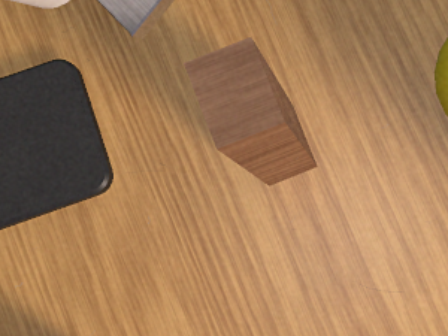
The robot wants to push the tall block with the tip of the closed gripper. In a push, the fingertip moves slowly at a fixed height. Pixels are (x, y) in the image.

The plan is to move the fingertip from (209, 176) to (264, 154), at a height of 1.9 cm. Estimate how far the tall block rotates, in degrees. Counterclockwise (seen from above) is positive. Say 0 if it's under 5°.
19
